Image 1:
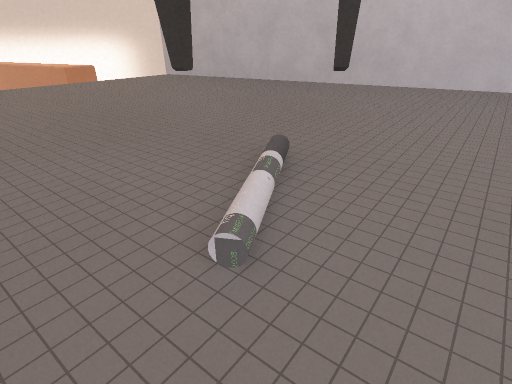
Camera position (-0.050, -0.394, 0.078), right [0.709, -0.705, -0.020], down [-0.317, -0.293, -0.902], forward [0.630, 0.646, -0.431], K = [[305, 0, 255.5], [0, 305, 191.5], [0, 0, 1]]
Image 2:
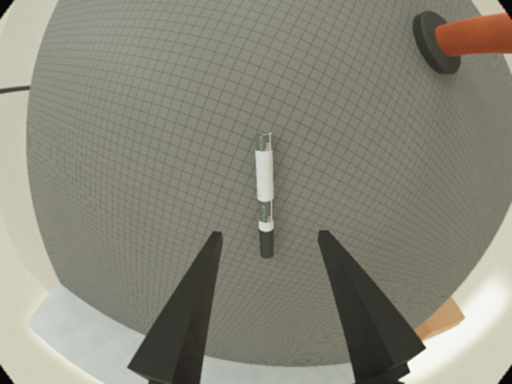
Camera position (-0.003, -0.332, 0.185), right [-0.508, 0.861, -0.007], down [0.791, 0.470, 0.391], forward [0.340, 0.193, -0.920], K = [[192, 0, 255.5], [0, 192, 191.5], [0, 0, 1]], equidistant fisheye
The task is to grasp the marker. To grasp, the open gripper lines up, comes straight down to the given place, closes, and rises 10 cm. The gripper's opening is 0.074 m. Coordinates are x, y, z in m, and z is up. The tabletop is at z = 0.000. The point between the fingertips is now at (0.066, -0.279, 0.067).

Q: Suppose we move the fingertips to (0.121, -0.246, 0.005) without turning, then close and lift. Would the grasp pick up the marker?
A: Yes
